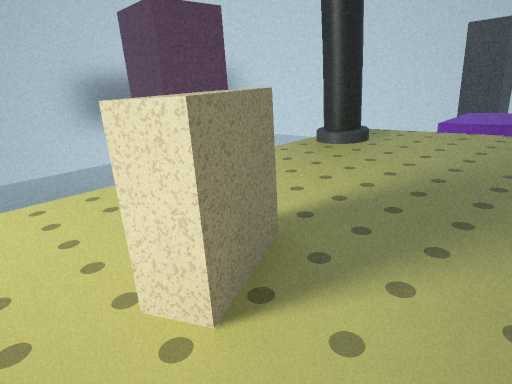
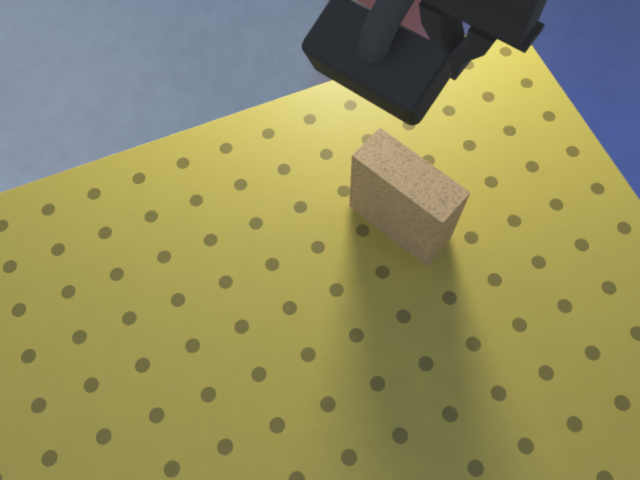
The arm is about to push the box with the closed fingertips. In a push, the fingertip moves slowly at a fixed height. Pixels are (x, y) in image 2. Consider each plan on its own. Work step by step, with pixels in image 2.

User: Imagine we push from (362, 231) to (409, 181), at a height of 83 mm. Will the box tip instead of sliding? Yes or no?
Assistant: Center of mass: (404, 199)
The push is 83 mm up, and the edge of the base is 20 mm past the center of mass.
Tipping takes table friction over about 0.2, and most tables have more.
Answer: Yes

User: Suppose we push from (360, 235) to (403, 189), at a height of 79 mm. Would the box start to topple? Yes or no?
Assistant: Center of mass: (404, 199)
The push is 79 mm up, and the edge of the base is 20 mm past the center of mass.
Tipping takes table friction over about 0.3, and most tables have more.
Answer: Yes
